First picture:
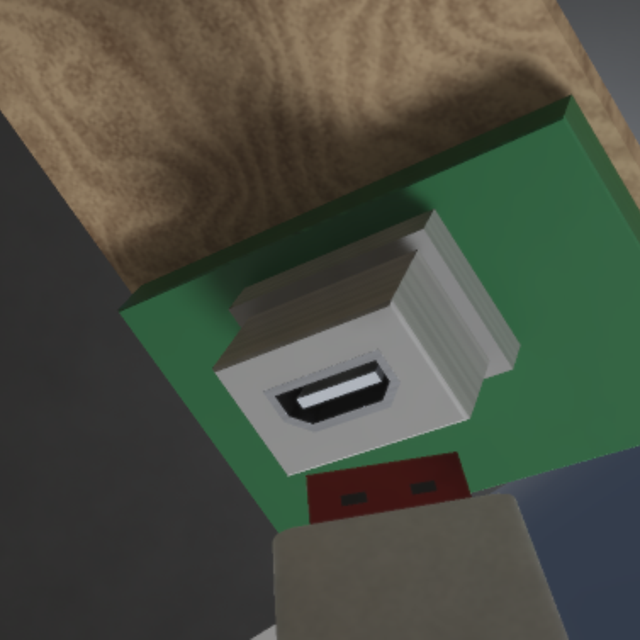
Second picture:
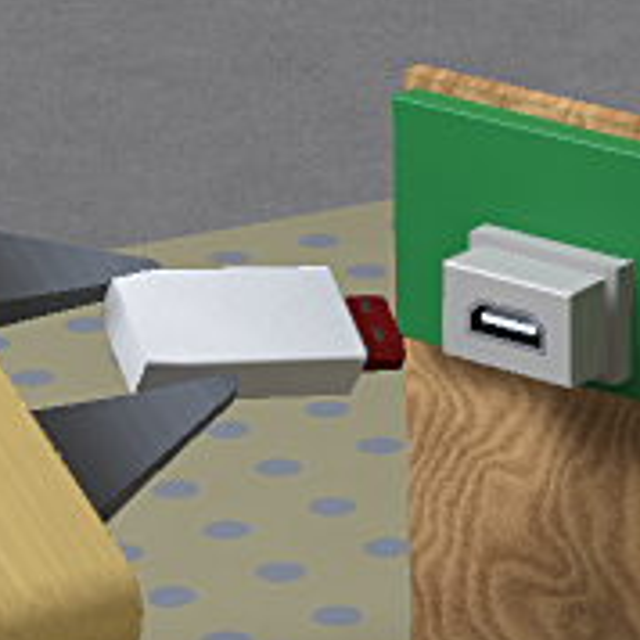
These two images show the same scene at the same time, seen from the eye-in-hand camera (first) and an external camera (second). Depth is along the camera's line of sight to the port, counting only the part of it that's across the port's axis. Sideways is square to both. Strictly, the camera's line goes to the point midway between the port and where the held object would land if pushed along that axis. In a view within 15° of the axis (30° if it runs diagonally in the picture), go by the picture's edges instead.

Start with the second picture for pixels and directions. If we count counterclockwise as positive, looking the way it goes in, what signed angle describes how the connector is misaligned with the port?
-31°
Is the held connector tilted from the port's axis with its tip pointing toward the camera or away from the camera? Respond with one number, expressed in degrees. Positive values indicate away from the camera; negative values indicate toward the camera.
-19
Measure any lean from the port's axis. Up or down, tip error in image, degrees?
Down 20°
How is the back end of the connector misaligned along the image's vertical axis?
Tilted up
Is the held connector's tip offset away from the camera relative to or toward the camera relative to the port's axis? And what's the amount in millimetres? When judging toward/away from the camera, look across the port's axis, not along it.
away, 9.3 mm
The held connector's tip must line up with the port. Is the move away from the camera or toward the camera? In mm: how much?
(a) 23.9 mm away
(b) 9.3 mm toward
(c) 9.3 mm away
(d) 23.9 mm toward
b
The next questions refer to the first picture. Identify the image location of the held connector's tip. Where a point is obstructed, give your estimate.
(383, 482)
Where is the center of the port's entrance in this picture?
(335, 395)
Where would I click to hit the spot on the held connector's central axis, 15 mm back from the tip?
(409, 611)
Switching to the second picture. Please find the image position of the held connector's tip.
(391, 328)
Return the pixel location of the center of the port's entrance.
(505, 325)
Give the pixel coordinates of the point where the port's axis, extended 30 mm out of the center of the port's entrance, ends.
(391, 379)
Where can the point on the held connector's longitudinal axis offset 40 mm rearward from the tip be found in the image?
(162, 336)
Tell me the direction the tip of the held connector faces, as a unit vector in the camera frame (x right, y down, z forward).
[0.86, -0.08, 0.50]
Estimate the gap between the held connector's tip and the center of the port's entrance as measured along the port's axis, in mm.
15.0 mm
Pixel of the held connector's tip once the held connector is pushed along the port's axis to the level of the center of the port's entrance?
(448, 302)
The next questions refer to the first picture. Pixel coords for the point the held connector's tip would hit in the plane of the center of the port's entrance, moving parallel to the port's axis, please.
(428, 374)
